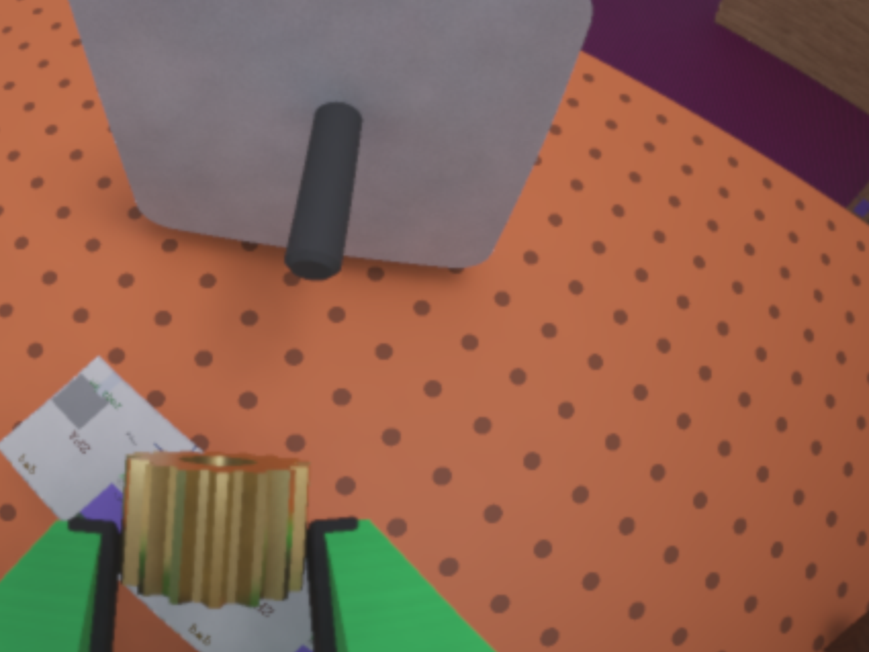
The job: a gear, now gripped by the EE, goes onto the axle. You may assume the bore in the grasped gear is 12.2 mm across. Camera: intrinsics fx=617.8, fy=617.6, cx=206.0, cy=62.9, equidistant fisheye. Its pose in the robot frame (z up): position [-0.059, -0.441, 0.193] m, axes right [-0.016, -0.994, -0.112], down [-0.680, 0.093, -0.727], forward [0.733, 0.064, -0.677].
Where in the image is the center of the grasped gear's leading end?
[218, 460]

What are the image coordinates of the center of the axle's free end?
[311, 271]

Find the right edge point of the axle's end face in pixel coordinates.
[332, 275]

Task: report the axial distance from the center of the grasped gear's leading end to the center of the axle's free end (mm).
42.5

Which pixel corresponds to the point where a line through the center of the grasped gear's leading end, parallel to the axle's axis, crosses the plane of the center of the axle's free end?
[275, 239]

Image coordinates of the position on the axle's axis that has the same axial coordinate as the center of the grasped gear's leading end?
[264, 479]

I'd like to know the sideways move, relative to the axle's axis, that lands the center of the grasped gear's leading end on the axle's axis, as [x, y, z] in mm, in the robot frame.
[-1.9, -6.8, -10.7]

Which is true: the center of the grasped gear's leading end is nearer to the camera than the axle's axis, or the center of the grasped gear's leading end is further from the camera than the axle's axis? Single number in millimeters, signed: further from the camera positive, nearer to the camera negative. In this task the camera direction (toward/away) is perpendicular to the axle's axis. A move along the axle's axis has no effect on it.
-9.9

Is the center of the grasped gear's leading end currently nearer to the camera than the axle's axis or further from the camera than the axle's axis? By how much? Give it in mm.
9.9 mm nearer

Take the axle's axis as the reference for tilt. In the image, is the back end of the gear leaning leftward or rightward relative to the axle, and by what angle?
Rightward, 11°

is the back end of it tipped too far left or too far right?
right

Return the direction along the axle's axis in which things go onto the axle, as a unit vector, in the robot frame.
[0.96, -0.28, 0.00]

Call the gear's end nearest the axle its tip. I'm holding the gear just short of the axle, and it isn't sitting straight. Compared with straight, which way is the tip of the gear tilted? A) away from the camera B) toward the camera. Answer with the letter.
B

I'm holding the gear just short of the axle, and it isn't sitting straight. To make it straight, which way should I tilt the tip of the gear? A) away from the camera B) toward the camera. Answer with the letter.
A

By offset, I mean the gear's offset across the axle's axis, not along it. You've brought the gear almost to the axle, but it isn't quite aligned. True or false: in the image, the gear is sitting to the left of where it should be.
True

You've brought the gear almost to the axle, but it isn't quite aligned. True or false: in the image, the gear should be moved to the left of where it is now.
False

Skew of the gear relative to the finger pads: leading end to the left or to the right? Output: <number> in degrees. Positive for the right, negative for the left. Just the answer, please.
3
